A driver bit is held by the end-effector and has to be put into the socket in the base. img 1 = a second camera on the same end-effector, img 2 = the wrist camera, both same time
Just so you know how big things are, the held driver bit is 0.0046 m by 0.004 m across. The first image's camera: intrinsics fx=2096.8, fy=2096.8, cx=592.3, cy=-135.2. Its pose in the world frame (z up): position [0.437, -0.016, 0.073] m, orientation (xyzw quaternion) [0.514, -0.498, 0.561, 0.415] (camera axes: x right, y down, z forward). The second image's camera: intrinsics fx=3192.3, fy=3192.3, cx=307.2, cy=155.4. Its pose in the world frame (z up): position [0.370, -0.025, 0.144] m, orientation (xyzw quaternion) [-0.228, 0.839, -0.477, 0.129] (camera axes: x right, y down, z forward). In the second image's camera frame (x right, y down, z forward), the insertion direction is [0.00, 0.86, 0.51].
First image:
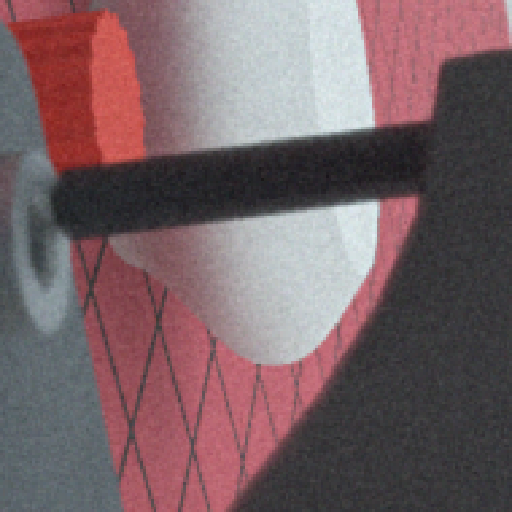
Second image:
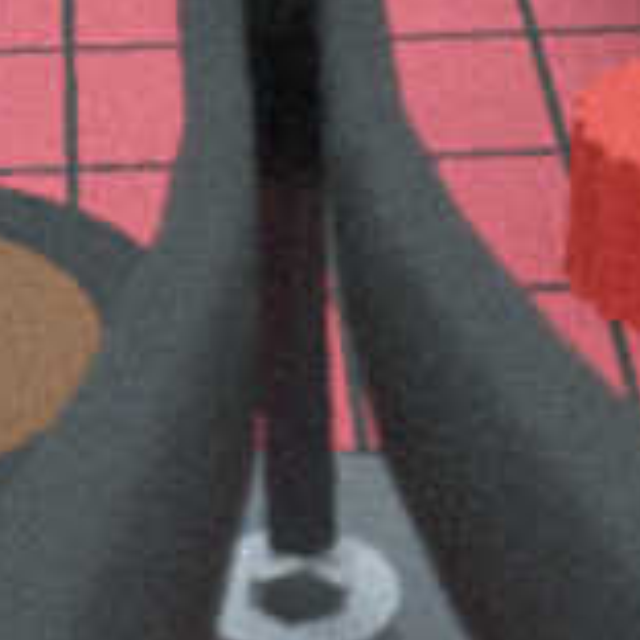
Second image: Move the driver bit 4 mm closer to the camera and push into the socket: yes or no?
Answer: No. Swing the driver bit's rear end 3 degrees farther from the camera, pivoting on its tip. Twist it 11 degrees clockwise, as seen from its rear end. Then make that move, and guide it straight in.
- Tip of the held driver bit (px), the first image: [62, 205]
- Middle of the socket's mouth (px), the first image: [42, 240]
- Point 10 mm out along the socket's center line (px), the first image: [205, 219]
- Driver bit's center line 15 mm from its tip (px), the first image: [295, 174]
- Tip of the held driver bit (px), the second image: [301, 537]
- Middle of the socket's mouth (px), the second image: [298, 590]
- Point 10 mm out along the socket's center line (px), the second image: [297, 442]
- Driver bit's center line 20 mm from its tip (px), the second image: [289, 247]
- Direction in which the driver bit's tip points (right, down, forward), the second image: [0.03, 0.83, 0.56]
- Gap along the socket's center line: 0 mm
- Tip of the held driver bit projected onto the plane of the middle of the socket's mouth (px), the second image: [301, 541]
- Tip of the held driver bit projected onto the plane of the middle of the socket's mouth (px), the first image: [58, 206]
